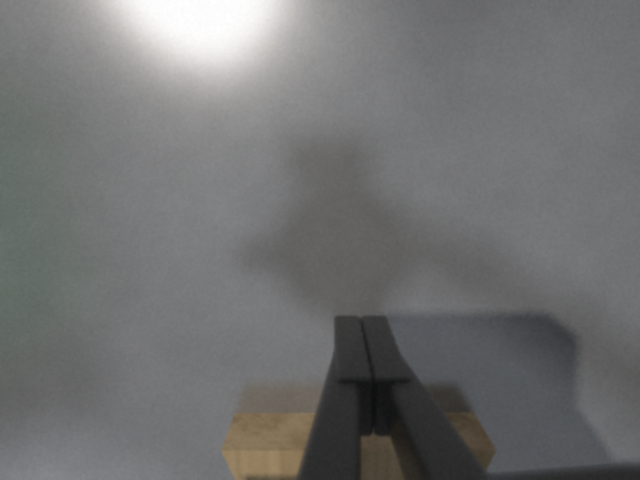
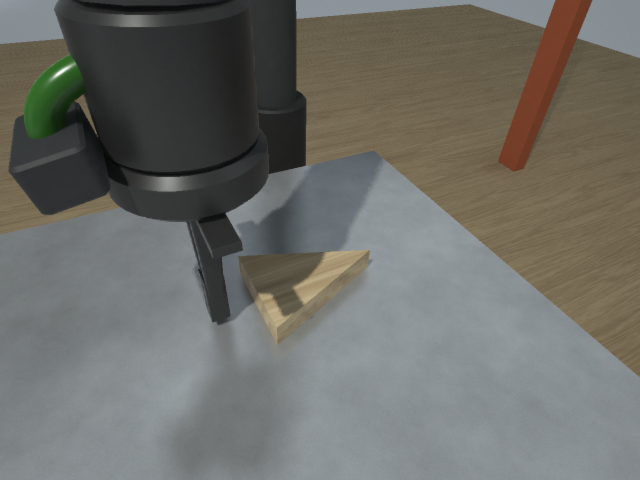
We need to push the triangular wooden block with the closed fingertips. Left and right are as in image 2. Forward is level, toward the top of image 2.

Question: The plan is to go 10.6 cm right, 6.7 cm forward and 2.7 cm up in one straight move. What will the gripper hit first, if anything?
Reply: The triangular wooden block
